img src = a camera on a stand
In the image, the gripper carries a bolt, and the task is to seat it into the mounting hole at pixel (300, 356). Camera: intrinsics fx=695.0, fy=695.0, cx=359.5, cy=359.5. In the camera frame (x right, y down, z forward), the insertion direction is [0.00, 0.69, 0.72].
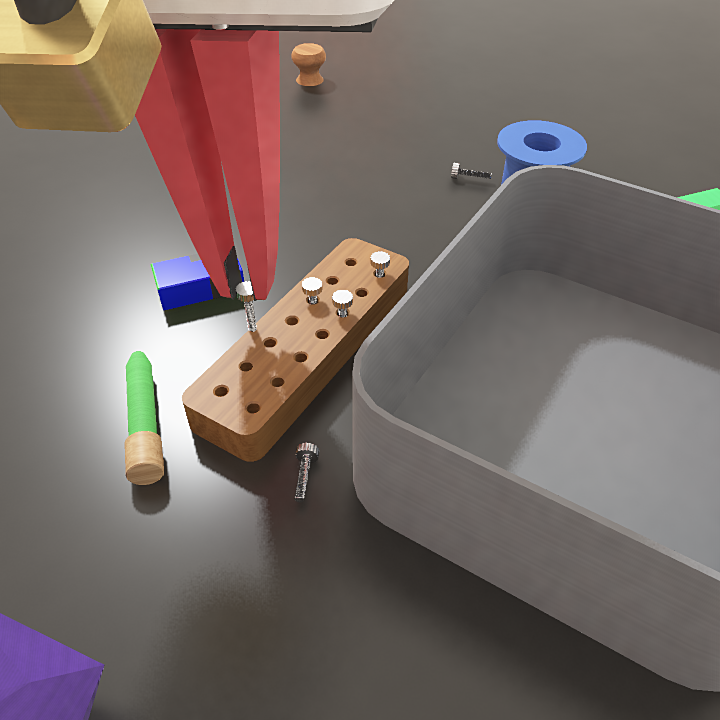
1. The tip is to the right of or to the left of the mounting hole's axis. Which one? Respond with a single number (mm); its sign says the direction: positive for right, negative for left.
-20.2

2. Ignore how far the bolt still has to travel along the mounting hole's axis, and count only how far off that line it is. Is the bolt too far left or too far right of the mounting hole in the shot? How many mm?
Left, 20.2 mm

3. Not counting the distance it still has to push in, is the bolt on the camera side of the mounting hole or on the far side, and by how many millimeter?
On the far side, 21.1 mm.

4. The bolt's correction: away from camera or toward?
Toward the camera.

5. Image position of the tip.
(252, 329)

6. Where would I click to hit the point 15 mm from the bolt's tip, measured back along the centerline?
(248, 304)

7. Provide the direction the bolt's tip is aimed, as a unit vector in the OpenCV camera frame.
[0.00, 0.69, 0.72]

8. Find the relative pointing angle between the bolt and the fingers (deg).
4

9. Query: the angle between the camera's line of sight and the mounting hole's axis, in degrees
44

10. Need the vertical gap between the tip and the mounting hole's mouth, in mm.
0.1

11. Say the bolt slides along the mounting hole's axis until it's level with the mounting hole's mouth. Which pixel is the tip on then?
(252, 329)
